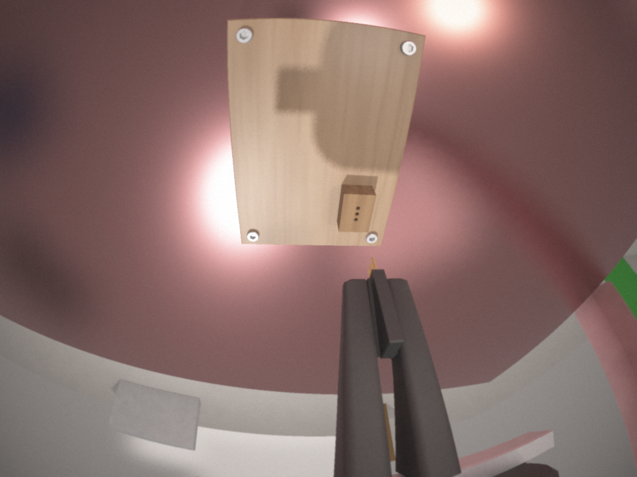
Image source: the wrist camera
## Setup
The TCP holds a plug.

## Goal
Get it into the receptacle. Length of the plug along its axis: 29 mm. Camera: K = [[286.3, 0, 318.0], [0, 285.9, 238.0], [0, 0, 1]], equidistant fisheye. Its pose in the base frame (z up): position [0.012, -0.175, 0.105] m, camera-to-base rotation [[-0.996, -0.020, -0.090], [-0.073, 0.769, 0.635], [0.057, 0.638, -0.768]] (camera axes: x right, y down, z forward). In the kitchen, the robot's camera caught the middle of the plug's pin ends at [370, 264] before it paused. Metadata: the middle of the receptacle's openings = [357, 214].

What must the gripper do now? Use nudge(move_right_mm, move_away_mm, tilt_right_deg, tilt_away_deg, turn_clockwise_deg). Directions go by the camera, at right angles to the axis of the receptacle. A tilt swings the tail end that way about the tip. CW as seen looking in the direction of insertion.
nudge(0.0, -0.1, 0, 0, 0)
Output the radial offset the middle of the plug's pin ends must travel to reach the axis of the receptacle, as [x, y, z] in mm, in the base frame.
[0.0, -0.1, 0.0]
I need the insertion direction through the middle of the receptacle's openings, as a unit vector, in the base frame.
[0.00, 0.00, -1.00]
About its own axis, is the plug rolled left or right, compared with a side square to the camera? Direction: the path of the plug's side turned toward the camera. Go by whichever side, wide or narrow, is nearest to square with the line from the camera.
Right
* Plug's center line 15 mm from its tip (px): [380, 304]
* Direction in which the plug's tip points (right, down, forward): [-0.05, -0.64, 0.77]
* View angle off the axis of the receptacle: 36°
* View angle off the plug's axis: 47°
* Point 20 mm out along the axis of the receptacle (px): [367, 250]
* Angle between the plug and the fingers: 16°
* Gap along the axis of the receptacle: 26 mm
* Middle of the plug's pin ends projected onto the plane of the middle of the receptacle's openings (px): [356, 214]
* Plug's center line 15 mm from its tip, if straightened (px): [381, 304]
